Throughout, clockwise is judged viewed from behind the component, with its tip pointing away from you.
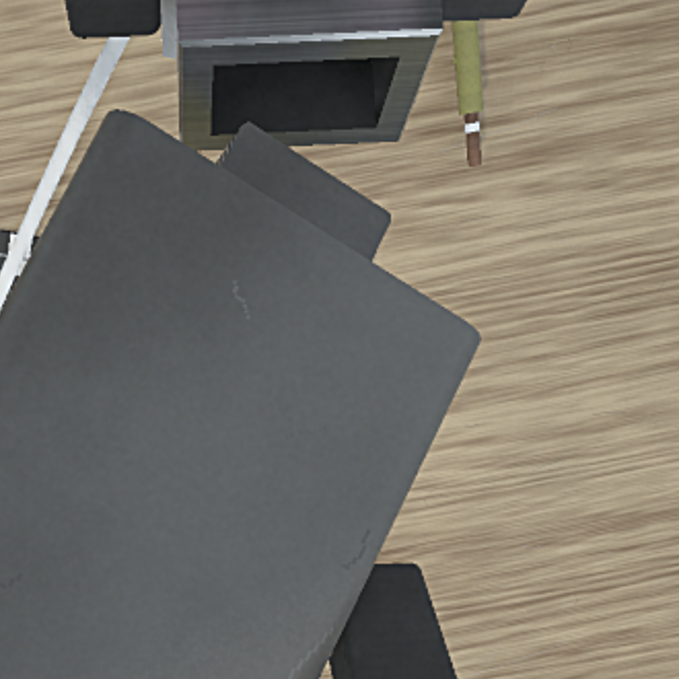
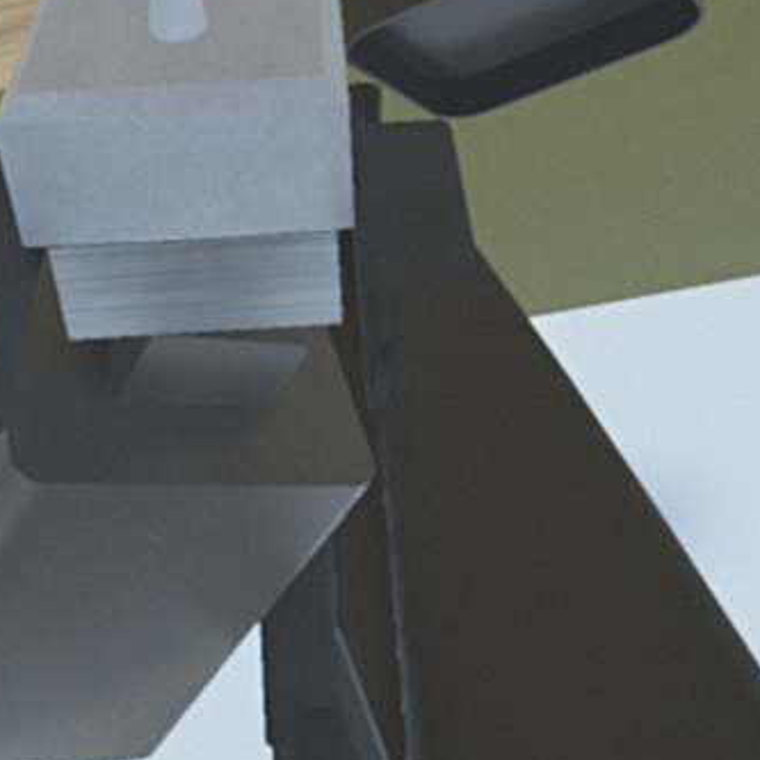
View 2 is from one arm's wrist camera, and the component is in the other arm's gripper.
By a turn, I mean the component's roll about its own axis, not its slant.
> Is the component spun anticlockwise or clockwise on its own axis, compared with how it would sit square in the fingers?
clockwise
